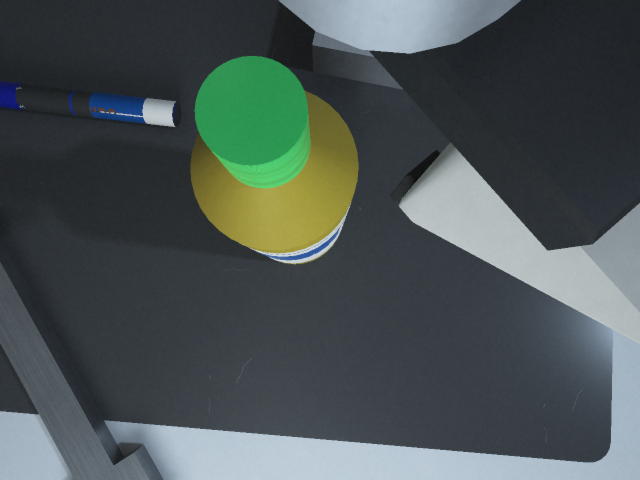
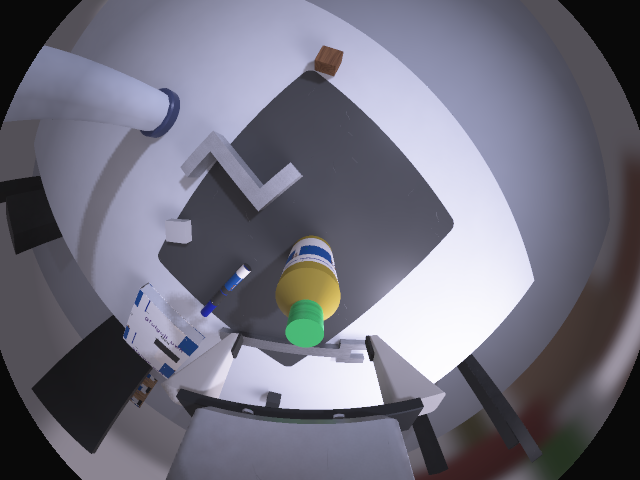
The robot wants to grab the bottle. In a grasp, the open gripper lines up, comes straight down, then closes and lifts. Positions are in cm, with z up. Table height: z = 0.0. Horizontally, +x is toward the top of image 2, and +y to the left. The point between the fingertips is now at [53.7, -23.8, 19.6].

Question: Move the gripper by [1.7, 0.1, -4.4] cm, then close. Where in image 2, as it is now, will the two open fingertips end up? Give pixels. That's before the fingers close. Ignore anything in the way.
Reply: [254, 284] and [354, 284]

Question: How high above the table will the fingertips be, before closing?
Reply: 15.2 cm

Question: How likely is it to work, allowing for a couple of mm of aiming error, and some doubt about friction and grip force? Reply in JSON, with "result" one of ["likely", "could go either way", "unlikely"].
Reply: {"result": "unlikely"}
